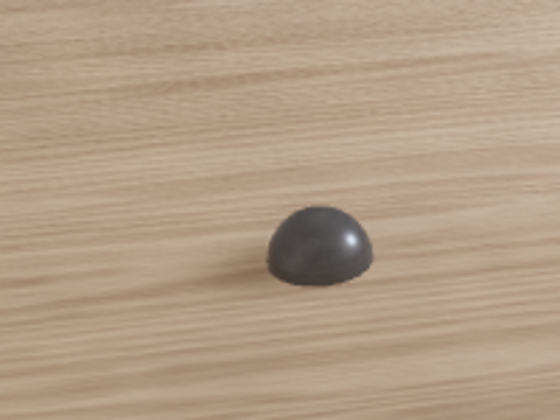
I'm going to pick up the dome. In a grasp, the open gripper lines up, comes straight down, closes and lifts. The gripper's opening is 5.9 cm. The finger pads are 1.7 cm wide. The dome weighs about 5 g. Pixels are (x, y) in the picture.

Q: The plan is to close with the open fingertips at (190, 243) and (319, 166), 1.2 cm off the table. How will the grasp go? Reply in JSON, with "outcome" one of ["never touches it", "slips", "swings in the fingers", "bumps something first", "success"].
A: {"outcome": "never touches it"}
